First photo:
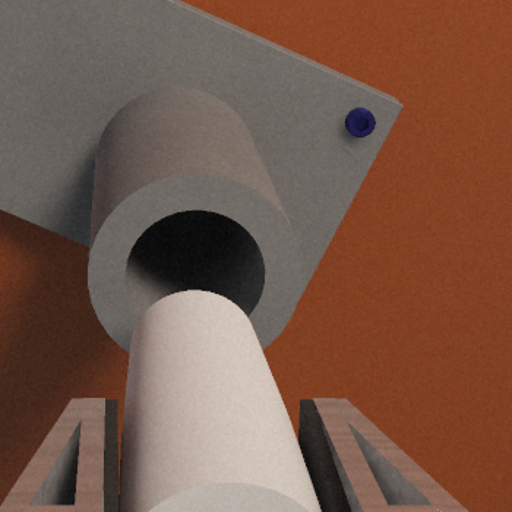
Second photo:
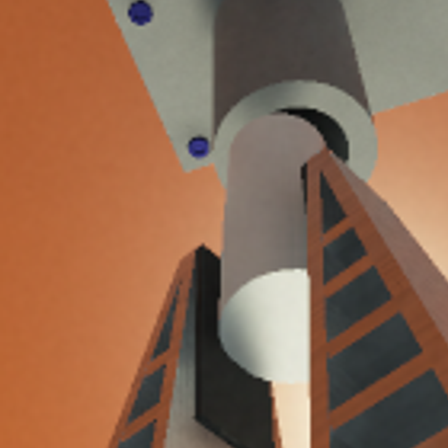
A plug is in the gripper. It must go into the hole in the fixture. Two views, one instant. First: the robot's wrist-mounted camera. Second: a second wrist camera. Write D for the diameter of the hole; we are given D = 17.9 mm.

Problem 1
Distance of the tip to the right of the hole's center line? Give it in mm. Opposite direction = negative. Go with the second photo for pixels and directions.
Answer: -2.9
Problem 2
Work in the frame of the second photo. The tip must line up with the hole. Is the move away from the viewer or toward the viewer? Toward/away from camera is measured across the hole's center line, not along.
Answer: away
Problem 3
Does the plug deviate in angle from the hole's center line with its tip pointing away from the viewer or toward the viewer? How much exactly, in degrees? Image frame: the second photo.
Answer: 0°
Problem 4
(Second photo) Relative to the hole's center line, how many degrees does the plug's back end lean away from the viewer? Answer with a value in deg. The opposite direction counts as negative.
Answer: 0
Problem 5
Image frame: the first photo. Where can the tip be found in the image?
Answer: (193, 348)
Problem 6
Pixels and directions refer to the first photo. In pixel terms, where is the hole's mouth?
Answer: (195, 276)
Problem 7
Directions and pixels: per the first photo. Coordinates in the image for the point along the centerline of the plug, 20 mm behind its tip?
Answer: (206, 439)
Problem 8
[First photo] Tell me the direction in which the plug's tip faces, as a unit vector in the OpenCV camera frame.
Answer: [0.00, -0.26, 0.97]
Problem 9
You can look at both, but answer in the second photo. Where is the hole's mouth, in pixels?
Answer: (295, 153)
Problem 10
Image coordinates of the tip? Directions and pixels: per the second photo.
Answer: (277, 156)
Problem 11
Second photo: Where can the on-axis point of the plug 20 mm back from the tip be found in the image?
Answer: (284, 229)
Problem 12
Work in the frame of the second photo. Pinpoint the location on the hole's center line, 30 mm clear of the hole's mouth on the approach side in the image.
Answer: (309, 263)
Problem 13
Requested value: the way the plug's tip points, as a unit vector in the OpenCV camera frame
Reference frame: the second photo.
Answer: [0.03, -0.56, 0.83]
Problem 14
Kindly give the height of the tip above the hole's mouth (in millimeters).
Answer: 8.3 mm
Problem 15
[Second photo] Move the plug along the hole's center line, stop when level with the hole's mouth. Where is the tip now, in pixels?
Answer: (274, 129)
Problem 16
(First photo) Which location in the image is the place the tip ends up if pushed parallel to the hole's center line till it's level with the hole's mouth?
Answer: (189, 318)
